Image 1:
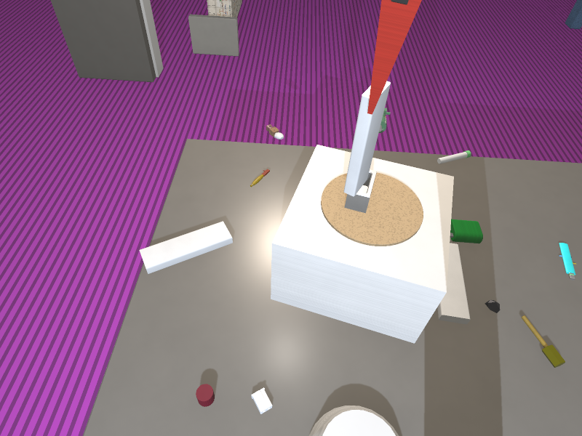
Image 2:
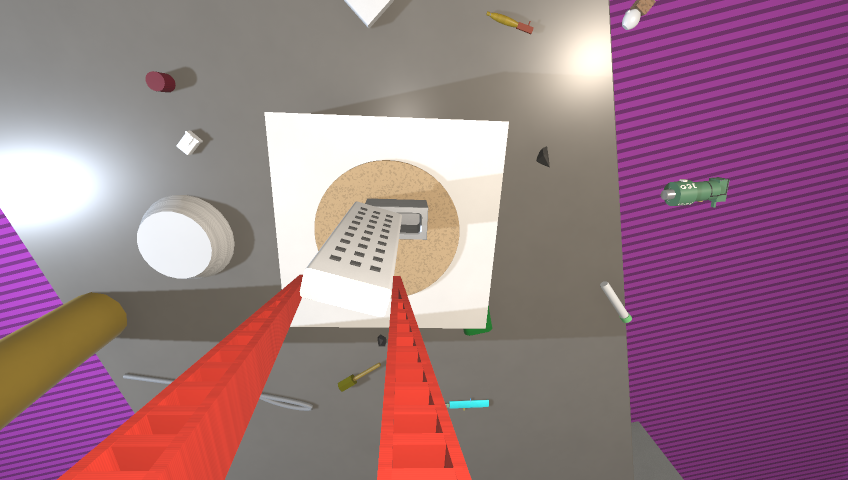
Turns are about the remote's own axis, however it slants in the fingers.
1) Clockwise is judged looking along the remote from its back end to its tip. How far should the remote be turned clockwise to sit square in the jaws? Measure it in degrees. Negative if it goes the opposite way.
-14.6

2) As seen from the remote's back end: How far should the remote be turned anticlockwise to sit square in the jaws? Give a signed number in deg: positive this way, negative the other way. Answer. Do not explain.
14.6

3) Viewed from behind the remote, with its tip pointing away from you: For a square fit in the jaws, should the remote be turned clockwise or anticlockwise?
anticlockwise

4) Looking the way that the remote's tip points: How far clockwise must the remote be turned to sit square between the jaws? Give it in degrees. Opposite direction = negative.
-14.6
